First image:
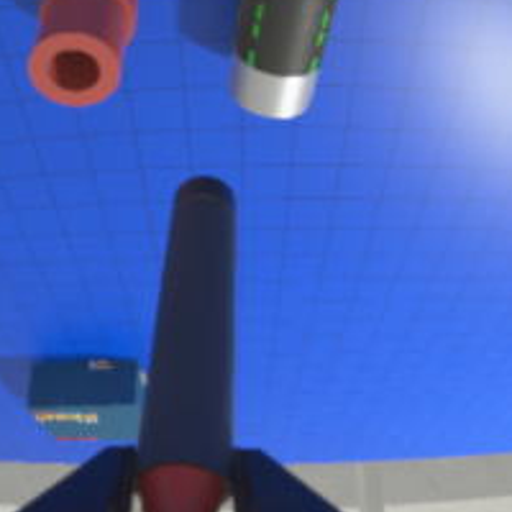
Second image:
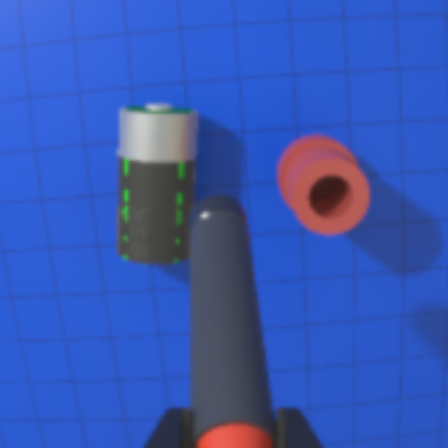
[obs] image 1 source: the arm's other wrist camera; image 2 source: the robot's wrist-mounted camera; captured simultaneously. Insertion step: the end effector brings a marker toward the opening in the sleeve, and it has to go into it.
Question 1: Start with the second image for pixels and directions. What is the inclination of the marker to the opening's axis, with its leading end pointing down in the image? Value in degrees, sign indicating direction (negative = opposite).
-15

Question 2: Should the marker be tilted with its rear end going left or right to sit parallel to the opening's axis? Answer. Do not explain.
left

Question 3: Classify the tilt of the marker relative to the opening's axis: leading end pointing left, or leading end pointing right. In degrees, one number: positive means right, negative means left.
-3

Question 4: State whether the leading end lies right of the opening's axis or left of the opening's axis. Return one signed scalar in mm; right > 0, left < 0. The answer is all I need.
-33.4

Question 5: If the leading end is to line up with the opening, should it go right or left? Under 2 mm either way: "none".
right

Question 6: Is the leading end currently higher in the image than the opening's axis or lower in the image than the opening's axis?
higher

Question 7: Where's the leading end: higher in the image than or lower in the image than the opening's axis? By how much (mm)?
higher, 4.8 mm
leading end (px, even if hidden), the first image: (204, 200)
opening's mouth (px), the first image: (73, 71)
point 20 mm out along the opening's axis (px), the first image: (61, 120)
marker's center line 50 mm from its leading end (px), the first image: (191, 376)
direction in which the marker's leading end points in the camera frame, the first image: [0.07, -0.70, 0.71]
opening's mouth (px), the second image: (331, 197)
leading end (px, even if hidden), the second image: (218, 216)
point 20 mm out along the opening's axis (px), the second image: (341, 213)
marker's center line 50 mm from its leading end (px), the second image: (228, 361)
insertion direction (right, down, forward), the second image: [0.00, -0.24, 0.97]
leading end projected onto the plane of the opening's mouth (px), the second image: (220, 181)
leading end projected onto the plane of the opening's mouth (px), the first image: (204, 85)

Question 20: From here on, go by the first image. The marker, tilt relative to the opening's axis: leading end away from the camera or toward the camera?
away

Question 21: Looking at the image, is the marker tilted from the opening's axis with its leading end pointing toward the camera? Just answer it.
no
